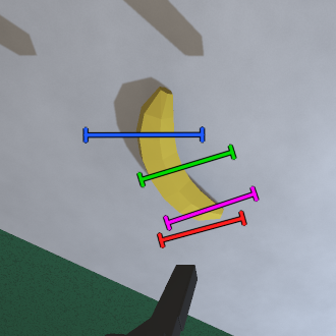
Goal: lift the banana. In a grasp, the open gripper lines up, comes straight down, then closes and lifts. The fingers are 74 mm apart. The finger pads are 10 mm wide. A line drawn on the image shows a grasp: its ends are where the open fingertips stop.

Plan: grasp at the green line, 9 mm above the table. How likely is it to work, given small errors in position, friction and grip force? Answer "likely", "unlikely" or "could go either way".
likely
